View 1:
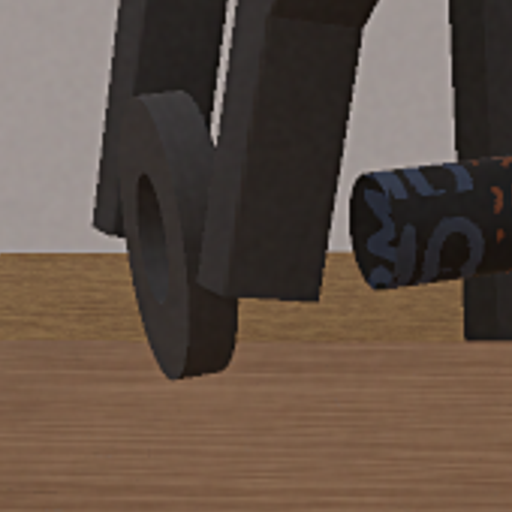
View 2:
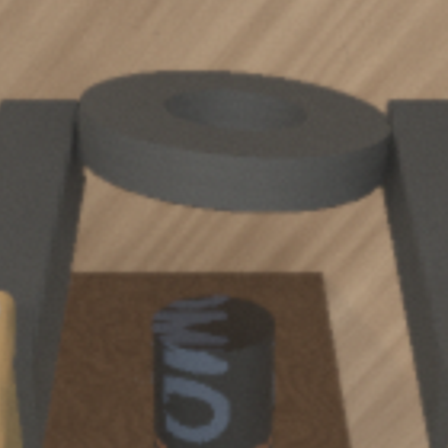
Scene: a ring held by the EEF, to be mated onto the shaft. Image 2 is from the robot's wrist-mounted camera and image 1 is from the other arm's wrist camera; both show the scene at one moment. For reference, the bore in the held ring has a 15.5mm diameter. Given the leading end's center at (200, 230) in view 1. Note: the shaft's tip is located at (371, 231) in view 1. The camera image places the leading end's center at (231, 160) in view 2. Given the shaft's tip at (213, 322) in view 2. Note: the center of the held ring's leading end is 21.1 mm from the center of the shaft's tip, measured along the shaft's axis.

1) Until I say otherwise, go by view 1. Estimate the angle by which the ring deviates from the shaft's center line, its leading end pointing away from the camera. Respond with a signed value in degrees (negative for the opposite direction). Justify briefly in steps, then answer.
Leading end at (200, 230)
10 mm back along its center line: (116, 243)
If it were straight, that would be at (118, 241)
The difference has a component of 2.0 px further from the camera
At about 2.31 px/mm, that's 2.0 / 2.31 = 0.9 mm
Its back end leans asin(0.9 / 10) = 5° that way, so its leading end points nearer to the camera
Answer: -5

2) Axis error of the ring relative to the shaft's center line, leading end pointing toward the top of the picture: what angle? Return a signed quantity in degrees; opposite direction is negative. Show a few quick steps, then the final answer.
Leading end at (200, 230)
10 mm back along its center line: (116, 243)
If it were straight, that would be at (118, 241)
The difference has a component of 2.1 px toward the bottom of the picture
At about 8.61 px/mm, that's 2.1 / 8.61 = 0.2 mm
Its back end leans asin(0.2 / 10) = 1° that way, so its leading end points toward the top of the picture
Answer: 1

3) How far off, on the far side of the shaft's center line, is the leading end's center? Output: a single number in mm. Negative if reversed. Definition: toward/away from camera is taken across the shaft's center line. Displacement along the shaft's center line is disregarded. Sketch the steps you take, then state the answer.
View 1: leading end at (200, 230), shaft at (371, 231)
View 2: leading end at (231, 160), shaft at (213, 322)
Let g be the gap along the axis, d the offset away from view 1's camera, and s the offset downward in view 1
s ≈ -2.8 mm
In view 1 it looks 20.1 mm out along the axis: 0.93 g + 0.38 d = 20.1
In view 2 it looks 2.0 mm across the axis (right is positive): 0.98 d - 0.18 s = 2.0
Solving: g = 21.0 mm, d = 1.5 mm
Answer: 1.5
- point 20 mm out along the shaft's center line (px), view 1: (215, 252)
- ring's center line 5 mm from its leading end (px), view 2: (235, 116)
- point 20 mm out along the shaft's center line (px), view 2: (213, 162)
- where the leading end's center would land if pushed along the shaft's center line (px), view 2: (230, 332)
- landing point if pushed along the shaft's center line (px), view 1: (364, 209)
